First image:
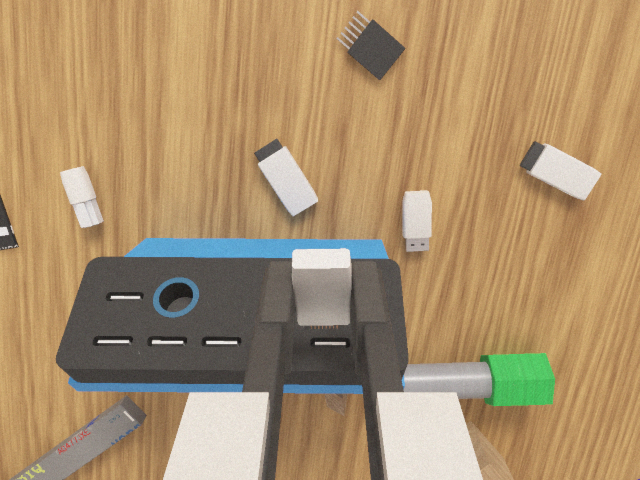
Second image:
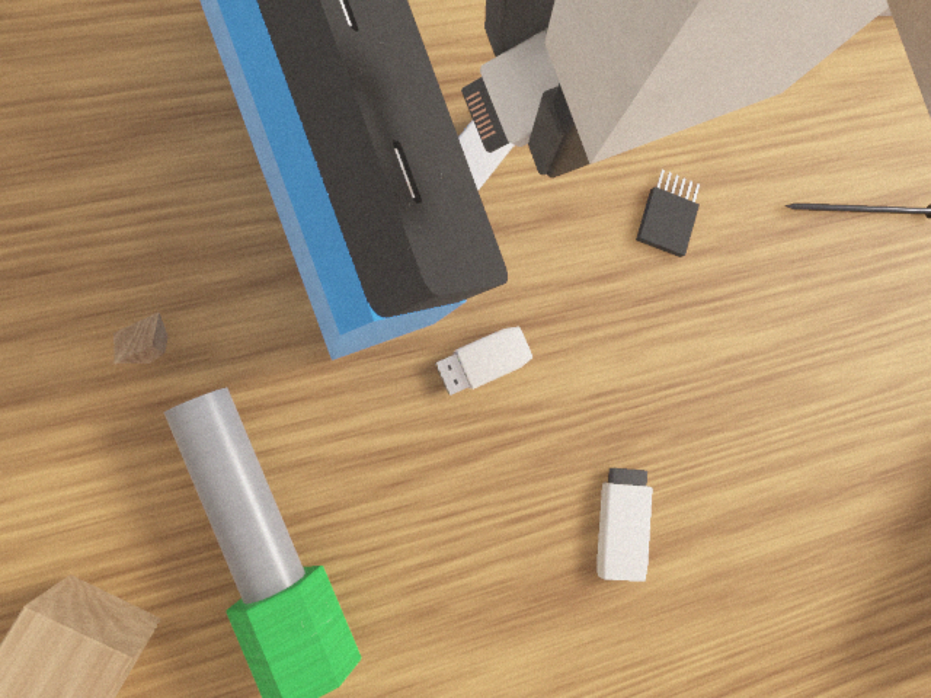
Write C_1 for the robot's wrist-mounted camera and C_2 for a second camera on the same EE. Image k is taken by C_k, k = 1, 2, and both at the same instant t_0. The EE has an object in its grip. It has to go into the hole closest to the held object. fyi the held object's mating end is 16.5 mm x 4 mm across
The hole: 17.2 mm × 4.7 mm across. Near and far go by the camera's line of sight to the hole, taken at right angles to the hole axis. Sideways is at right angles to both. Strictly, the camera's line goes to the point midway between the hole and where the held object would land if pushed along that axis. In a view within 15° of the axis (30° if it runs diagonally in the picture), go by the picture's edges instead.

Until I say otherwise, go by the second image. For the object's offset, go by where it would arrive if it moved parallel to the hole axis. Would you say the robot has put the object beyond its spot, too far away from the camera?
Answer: No
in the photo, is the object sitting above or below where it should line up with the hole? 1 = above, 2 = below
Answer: 1
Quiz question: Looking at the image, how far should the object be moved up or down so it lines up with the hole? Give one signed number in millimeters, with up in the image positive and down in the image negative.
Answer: -3.2 mm
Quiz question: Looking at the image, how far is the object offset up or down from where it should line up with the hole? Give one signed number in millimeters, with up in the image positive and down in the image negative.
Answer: +3.2 mm
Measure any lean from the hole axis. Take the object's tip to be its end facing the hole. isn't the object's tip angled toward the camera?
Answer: yes
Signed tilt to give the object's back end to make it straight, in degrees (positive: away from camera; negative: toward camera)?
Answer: -2°
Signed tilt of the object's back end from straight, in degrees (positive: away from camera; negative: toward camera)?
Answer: +2°
